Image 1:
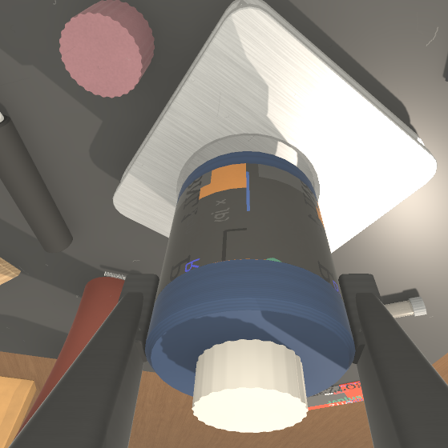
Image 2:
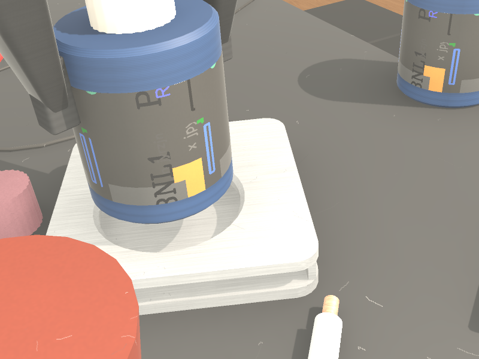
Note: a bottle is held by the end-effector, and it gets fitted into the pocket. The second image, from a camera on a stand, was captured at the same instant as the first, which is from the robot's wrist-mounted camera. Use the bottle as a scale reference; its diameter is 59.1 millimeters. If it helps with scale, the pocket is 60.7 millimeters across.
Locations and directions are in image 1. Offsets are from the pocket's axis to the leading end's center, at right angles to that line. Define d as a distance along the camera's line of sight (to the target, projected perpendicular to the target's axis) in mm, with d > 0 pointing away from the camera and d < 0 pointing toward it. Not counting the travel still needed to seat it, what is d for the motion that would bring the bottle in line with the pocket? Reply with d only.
1
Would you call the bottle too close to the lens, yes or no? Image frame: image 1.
Yes
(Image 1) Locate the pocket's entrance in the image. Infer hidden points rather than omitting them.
(247, 197)
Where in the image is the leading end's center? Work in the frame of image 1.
(246, 208)
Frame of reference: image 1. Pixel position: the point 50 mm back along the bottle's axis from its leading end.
(248, 306)
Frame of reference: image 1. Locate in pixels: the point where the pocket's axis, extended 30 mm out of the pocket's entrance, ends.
(248, 245)
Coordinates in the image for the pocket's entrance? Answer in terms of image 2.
(169, 200)
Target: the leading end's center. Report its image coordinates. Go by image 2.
(163, 181)
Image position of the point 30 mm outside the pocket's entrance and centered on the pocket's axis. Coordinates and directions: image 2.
(158, 140)
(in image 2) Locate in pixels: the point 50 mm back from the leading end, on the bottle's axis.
(143, 71)
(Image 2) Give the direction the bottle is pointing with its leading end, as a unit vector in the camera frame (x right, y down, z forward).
[0.07, 0.82, 0.57]
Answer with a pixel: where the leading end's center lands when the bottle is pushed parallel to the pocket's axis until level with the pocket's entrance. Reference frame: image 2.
(166, 199)
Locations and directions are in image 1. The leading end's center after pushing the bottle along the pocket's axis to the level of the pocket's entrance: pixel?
(246, 195)
